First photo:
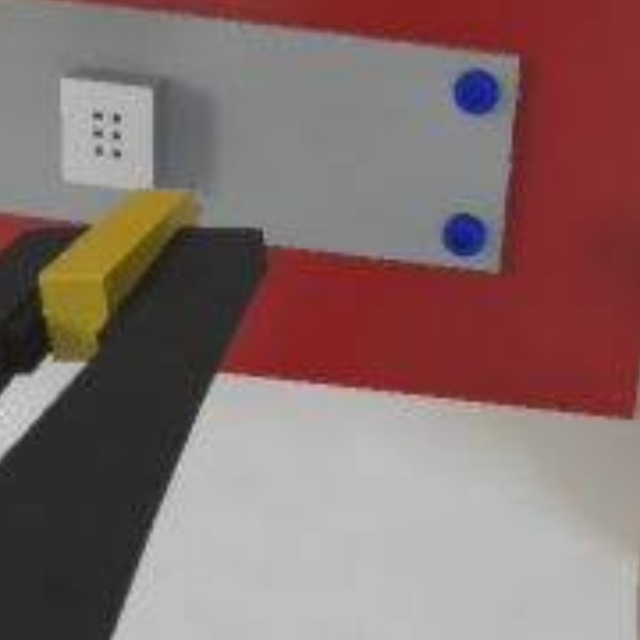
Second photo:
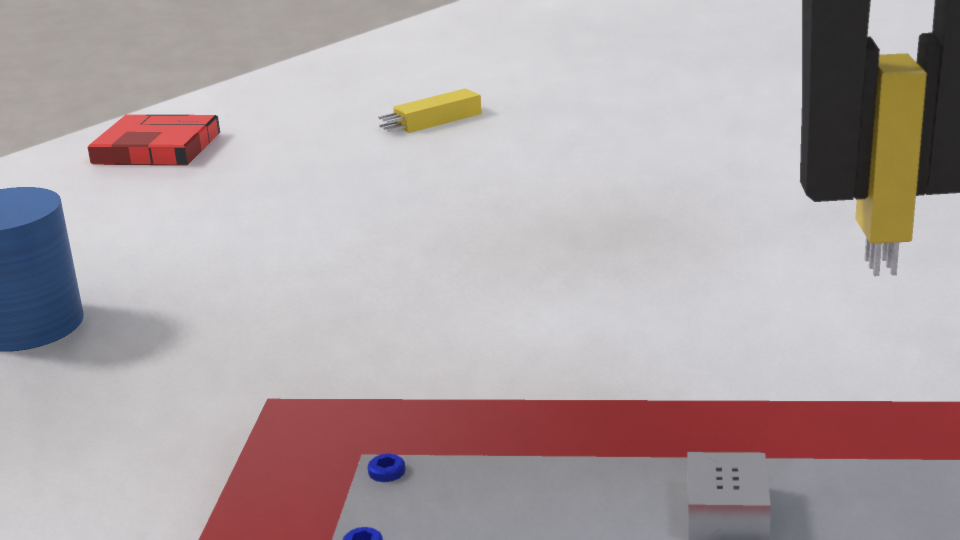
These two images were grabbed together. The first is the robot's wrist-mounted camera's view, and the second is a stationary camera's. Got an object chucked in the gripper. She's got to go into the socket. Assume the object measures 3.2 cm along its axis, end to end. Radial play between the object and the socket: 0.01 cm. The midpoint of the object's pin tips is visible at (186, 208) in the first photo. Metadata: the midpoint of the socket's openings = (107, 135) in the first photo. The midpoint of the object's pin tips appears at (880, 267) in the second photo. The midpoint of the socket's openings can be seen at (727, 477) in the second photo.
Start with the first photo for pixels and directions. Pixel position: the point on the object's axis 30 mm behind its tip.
(84, 314)

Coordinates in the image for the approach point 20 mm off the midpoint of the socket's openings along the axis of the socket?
(45, 178)

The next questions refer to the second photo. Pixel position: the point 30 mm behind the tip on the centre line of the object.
(895, 73)

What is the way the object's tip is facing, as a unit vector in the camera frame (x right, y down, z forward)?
[0.05, 0.90, 0.43]

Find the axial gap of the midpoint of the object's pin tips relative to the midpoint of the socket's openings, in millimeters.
34.7 mm

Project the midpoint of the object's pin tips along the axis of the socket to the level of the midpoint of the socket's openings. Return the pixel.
(868, 465)

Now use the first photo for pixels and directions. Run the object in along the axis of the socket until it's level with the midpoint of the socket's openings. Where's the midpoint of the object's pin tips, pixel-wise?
(269, 127)

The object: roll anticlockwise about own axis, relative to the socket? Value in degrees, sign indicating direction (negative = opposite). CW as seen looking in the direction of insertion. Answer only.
7

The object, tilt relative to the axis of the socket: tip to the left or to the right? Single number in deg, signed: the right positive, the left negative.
-1

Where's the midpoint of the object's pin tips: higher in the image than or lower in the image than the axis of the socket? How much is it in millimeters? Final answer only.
Higher, 1.1 mm

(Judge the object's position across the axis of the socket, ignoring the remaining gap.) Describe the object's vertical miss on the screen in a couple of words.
Too far up

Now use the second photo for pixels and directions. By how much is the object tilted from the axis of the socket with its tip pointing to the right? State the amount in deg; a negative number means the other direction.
-1
